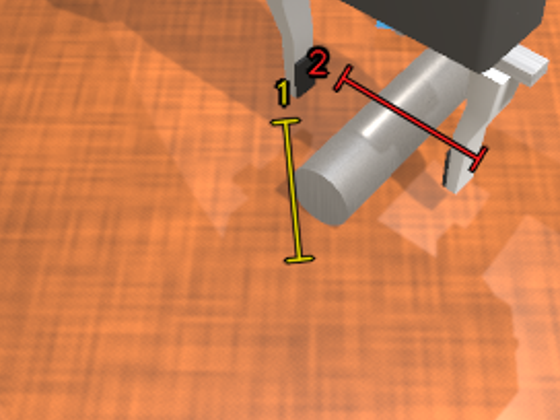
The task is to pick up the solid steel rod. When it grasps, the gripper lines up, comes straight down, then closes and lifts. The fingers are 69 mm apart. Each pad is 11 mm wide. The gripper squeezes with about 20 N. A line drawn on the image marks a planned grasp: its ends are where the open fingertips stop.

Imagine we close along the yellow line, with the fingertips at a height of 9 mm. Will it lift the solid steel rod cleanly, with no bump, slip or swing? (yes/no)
no
